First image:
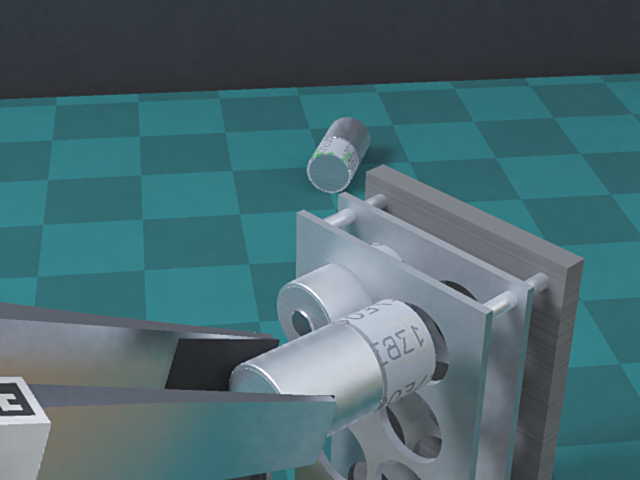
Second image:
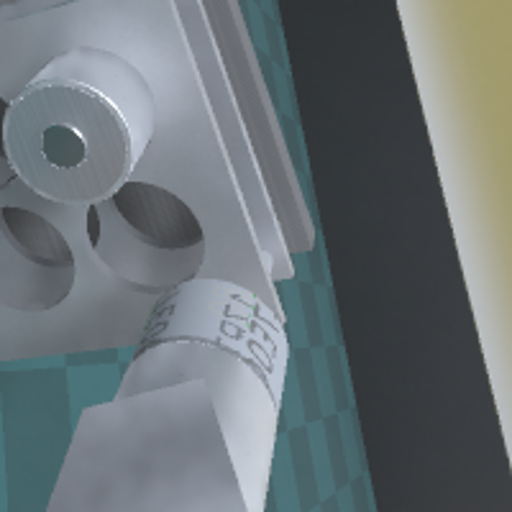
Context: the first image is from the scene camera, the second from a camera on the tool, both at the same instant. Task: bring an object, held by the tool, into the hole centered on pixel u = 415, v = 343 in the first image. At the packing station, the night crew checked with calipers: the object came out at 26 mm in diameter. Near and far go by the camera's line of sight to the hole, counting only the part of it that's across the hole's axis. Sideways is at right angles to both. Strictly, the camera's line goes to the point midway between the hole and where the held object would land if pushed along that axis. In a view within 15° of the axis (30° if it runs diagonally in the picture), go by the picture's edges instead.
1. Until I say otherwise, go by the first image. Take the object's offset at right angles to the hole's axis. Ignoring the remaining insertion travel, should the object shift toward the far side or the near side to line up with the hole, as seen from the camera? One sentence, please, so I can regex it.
It should shift toward the far side.
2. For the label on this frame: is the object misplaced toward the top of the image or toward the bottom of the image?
Top
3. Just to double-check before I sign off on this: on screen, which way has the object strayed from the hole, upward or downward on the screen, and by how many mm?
Upward, 1.9 mm
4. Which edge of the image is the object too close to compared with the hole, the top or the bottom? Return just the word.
top
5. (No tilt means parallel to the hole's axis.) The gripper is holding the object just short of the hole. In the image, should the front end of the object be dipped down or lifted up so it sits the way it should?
up
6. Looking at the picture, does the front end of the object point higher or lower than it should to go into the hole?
lower
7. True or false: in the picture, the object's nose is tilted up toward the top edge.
False
